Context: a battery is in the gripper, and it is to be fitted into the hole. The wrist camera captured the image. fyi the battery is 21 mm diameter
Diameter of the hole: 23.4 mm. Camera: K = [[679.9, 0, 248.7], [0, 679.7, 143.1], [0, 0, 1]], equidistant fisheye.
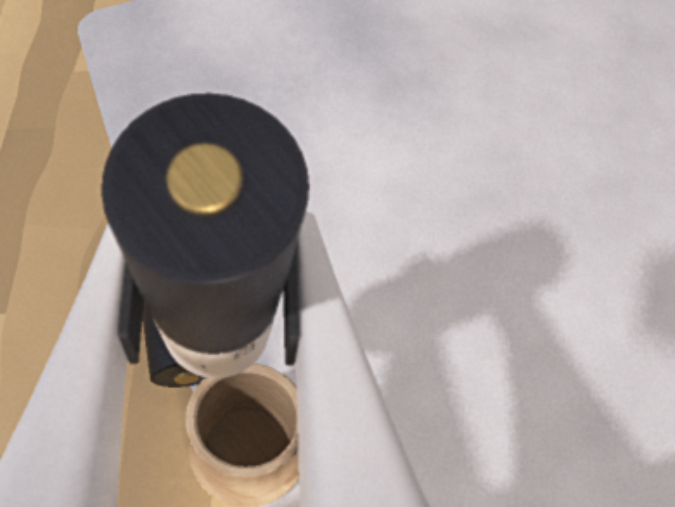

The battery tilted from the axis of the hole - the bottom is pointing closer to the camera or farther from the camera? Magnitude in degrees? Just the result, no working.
Farther, 11 deg

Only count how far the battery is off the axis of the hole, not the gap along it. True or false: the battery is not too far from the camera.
False

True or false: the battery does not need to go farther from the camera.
True
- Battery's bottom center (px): (216, 325)
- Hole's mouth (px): (246, 418)
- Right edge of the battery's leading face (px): (269, 322)
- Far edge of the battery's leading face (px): (213, 275)
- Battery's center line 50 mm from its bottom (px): (209, 245)
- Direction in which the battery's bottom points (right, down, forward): [-0.03, 0.46, 0.89]
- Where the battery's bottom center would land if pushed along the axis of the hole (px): (222, 378)
